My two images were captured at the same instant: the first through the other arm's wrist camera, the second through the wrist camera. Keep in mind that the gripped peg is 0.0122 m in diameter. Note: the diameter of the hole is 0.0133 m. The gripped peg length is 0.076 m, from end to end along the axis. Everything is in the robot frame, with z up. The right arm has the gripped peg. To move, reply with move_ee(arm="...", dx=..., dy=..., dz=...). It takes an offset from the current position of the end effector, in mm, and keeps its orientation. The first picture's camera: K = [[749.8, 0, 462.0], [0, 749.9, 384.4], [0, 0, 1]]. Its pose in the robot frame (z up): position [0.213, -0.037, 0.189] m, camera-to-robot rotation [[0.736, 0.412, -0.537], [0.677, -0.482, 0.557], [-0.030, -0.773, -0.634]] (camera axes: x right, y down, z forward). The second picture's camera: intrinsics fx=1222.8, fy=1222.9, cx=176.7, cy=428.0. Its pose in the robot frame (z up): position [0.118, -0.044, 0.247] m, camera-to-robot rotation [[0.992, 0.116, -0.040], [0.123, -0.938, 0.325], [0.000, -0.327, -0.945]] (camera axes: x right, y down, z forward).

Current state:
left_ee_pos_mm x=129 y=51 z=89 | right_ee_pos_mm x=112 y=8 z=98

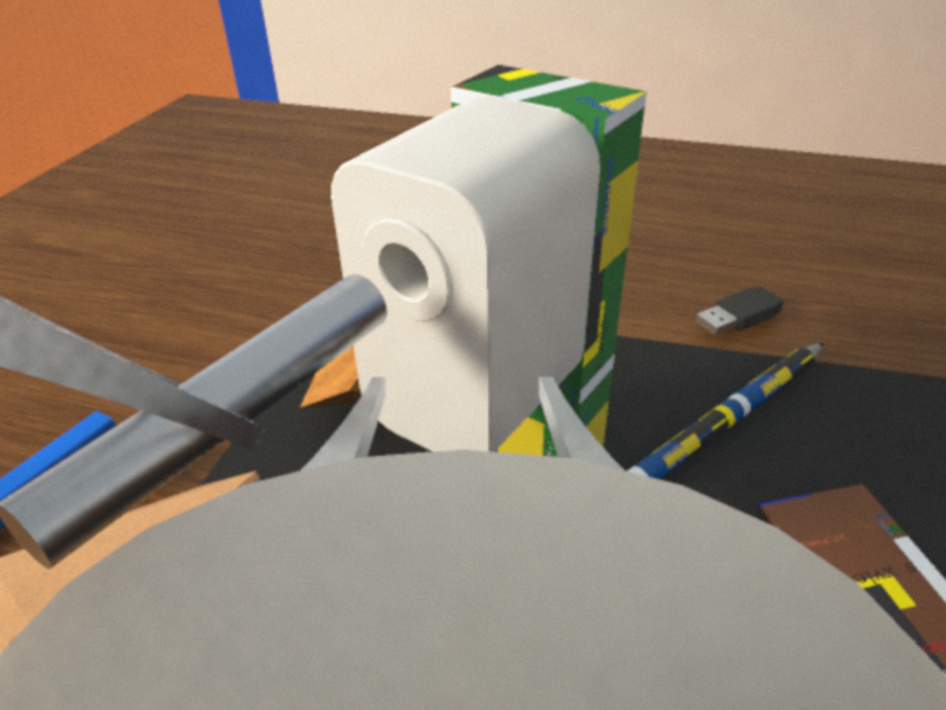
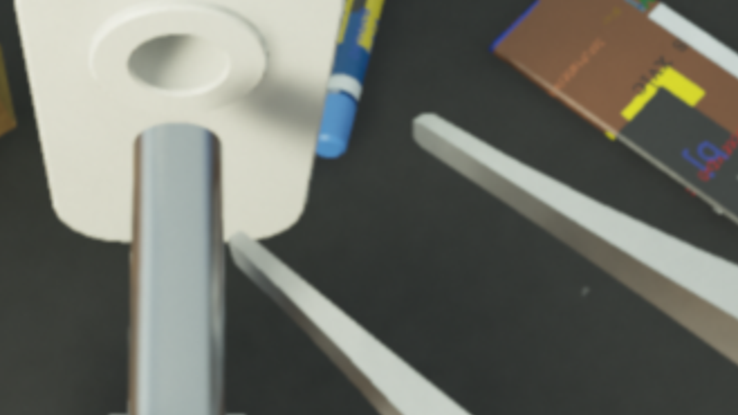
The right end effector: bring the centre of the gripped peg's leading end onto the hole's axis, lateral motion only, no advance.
move_ee(arm="right", dx=0, dy=0, dz=0)
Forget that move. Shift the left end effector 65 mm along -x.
move_ee(arm="left", dx=-65, dy=0, dz=0)
